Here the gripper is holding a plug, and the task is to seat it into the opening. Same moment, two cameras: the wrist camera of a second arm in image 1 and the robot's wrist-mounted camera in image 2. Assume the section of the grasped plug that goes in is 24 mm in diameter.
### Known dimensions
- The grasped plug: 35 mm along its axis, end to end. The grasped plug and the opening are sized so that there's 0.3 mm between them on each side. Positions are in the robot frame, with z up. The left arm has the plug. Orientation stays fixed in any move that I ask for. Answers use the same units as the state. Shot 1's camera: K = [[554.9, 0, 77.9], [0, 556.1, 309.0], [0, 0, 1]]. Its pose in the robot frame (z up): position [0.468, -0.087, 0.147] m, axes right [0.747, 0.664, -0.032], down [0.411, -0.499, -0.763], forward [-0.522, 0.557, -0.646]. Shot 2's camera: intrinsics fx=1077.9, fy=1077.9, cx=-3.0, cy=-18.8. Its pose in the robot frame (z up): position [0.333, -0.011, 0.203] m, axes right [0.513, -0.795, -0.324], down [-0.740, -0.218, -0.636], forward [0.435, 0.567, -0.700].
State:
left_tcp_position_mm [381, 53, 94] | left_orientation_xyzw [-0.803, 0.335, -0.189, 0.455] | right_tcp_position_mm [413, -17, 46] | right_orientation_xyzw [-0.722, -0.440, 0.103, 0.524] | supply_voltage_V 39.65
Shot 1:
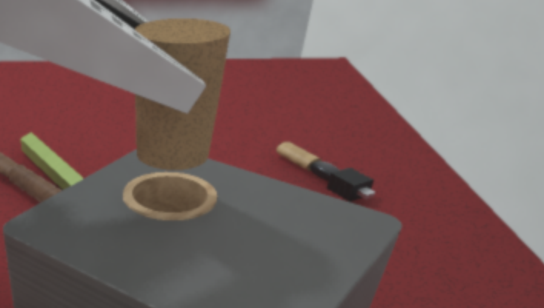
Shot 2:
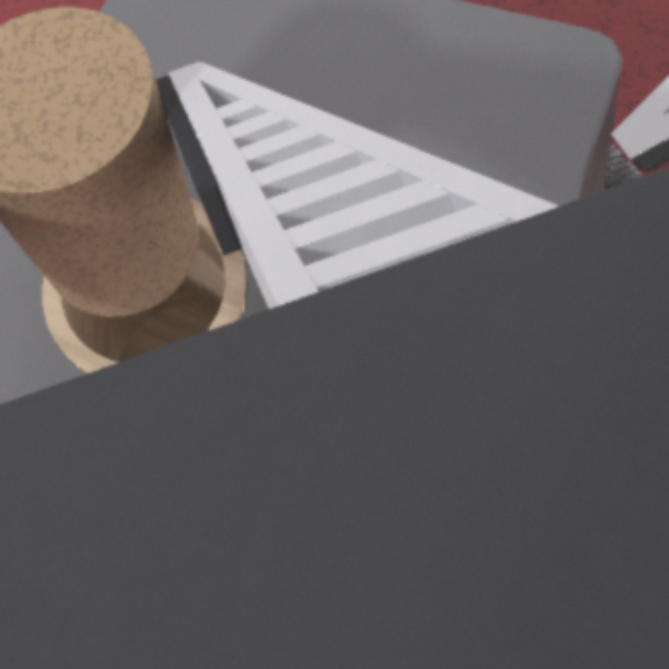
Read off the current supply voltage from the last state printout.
39.65 V
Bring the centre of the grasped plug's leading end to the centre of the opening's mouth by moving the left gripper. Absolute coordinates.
[381, 53, 80]
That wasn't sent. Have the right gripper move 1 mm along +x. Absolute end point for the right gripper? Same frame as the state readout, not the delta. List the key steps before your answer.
Now at [413, -17, 46]
Move by [1, 0, 0]
x: 413 + 1 = 414
y: -17 + 0 = -17
z: 46 + 0 = 46
Final answer: [414, -17, 46]
